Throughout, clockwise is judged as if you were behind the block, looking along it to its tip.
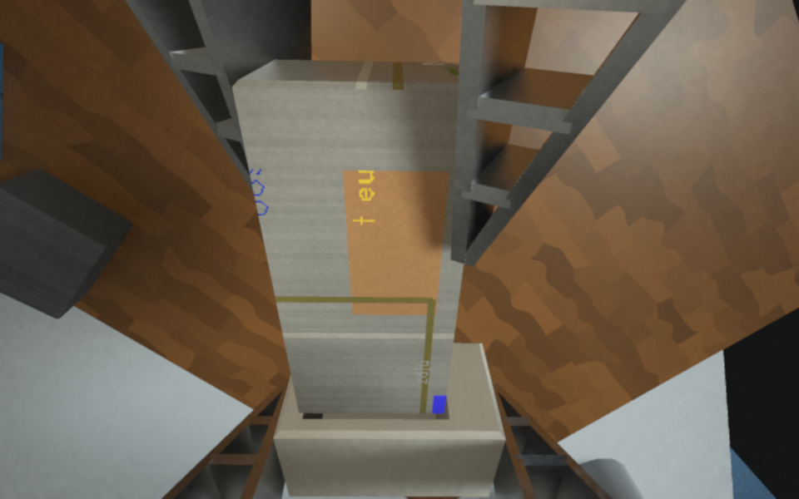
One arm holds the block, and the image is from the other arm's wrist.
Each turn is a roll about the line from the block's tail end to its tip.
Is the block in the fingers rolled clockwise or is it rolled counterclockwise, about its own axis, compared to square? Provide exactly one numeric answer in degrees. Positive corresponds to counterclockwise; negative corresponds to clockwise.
+29
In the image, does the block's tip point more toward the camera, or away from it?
Away
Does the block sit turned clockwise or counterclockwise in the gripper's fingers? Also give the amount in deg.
Counterclockwise, 29 degrees
